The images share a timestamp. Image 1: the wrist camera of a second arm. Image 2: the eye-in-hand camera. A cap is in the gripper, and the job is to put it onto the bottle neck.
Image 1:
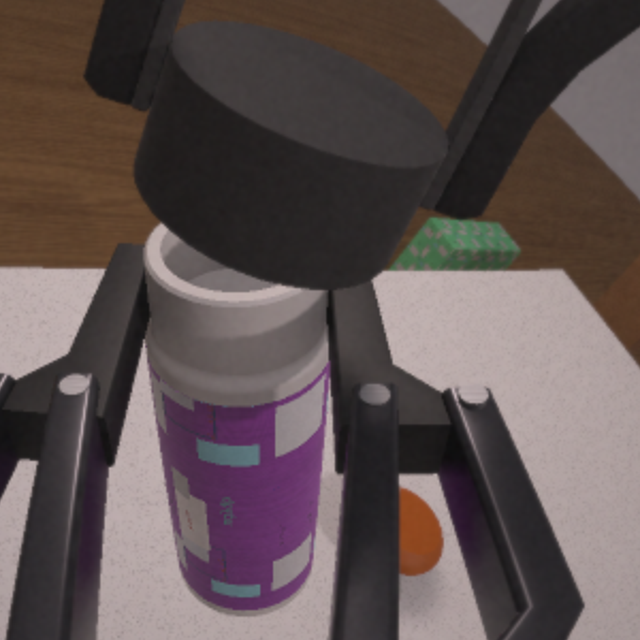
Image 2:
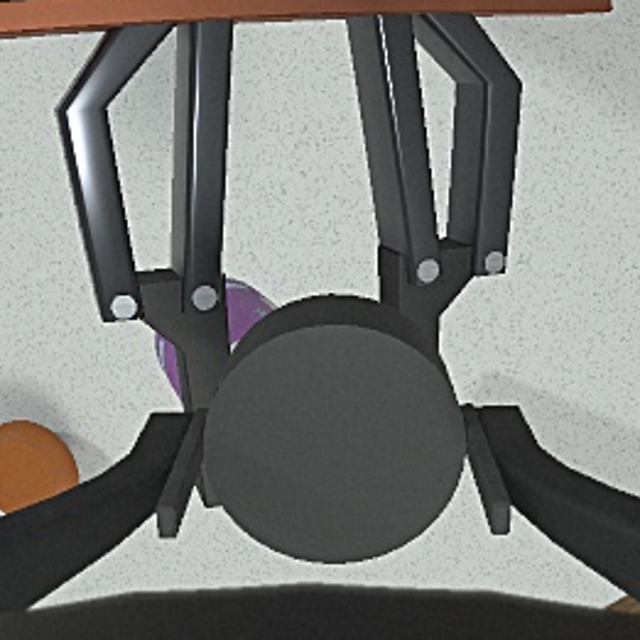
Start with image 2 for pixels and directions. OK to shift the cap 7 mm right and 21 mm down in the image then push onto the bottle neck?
No. Tilt the cap's rear end 19° right and 2° up in the image, pivoting on its leading end. Then make that move, and slide it straight on.
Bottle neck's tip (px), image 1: (237, 244)
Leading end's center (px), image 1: (265, 200)
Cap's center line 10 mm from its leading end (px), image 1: (290, 142)
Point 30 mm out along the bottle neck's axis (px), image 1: (234, 95)
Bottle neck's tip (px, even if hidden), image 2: (330, 466)
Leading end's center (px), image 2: (335, 406)
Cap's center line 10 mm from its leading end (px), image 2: (334, 428)
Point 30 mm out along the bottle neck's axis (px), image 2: (386, 528)
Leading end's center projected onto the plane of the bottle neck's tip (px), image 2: (296, 370)
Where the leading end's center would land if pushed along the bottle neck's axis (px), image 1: (265, 318)
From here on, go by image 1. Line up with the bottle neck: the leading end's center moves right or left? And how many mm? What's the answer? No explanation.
5 mm left
